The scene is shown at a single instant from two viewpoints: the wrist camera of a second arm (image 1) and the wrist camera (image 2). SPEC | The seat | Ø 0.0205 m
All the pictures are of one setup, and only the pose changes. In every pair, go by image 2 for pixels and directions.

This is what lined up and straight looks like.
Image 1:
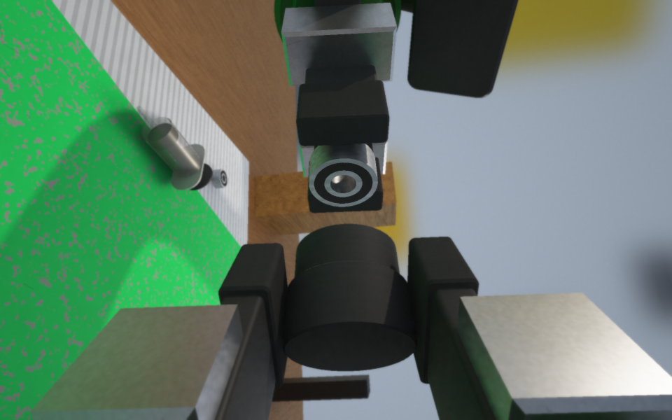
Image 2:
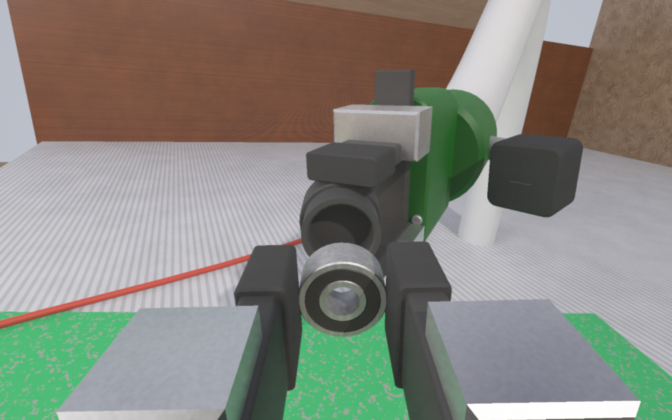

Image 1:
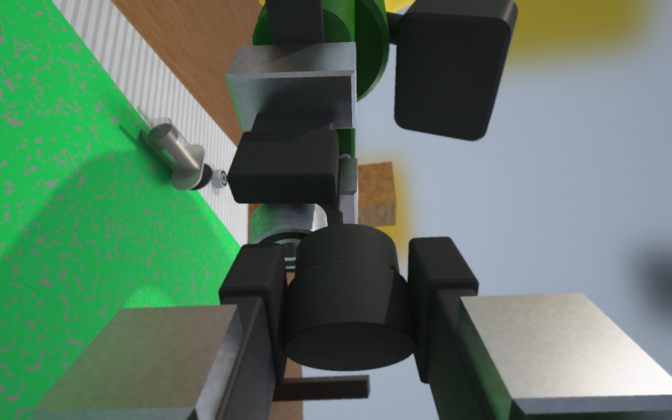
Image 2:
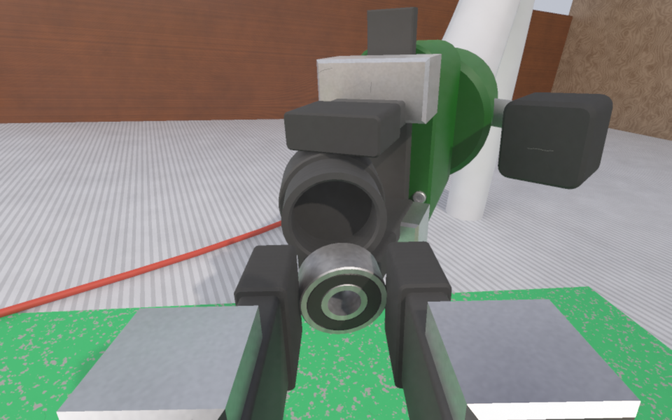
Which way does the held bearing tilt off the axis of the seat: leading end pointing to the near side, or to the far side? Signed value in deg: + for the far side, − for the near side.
-5

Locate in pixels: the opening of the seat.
x=334, y=222

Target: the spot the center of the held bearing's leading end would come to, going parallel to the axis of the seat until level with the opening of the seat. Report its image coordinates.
x=338, y=272

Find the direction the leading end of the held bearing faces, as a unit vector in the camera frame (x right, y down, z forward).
[-0.14, -0.49, 0.86]

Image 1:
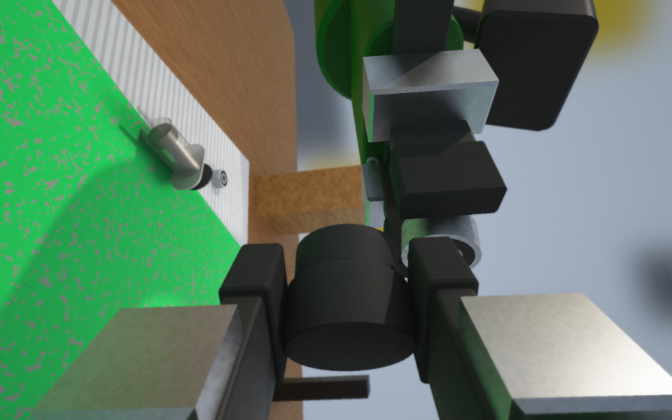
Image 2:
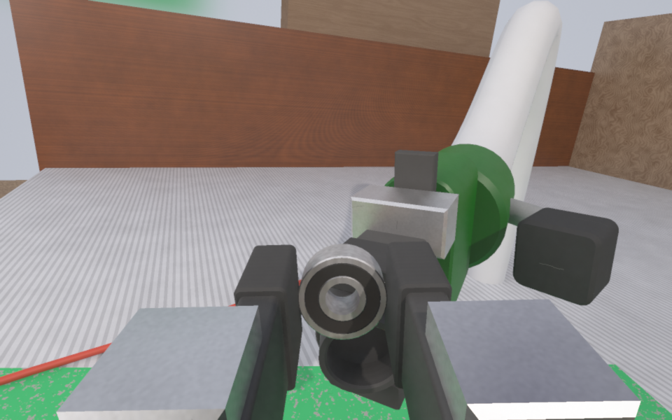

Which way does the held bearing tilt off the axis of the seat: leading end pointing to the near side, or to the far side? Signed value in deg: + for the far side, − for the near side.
7

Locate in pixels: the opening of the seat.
x=363, y=358

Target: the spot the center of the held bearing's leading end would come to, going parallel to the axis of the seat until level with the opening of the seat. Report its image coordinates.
x=342, y=279

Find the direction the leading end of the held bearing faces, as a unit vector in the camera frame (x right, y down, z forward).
[0.02, -0.21, 0.98]

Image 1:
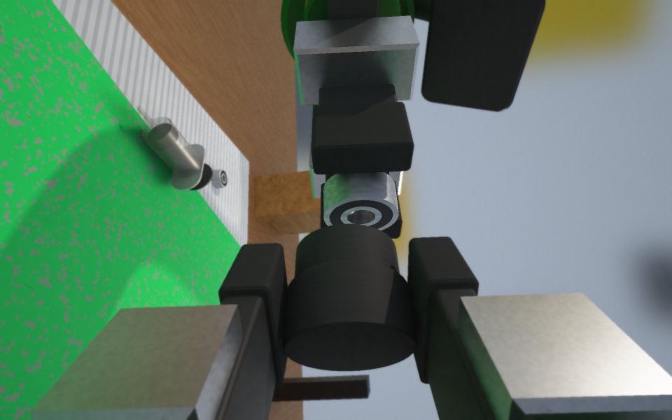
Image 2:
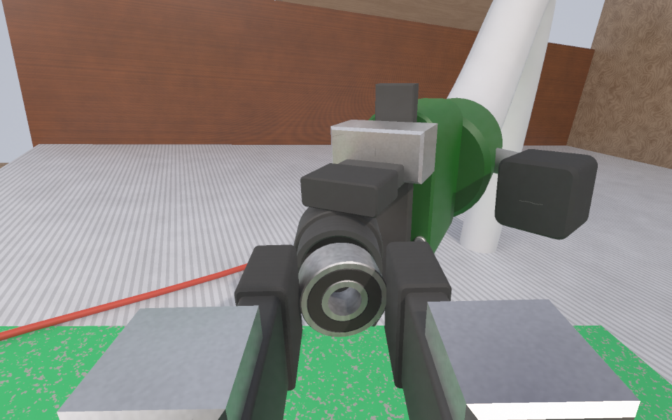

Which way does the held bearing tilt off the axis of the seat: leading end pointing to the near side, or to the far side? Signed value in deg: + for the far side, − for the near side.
0

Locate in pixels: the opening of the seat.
x=338, y=270

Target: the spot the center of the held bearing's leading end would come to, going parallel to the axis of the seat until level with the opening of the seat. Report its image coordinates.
x=338, y=256

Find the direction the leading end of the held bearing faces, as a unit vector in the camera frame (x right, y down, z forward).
[-0.15, -0.37, 0.92]
